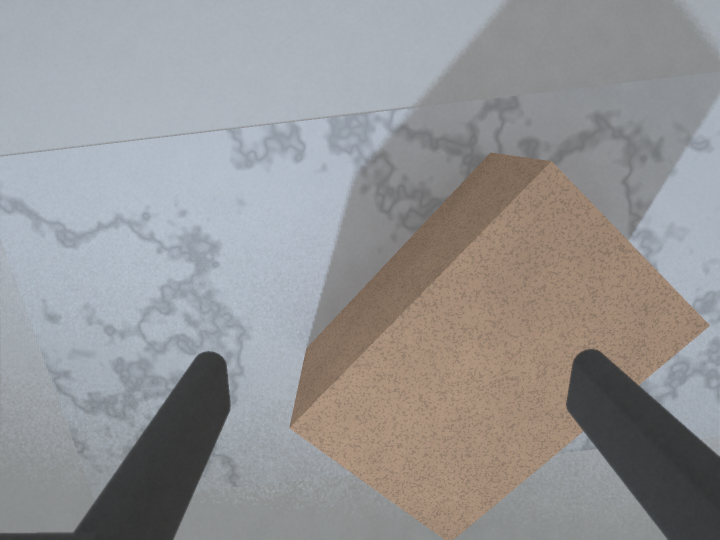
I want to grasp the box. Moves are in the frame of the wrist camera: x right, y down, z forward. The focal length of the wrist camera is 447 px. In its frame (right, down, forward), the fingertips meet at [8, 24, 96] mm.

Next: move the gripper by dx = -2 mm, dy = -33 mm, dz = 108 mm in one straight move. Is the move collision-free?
No
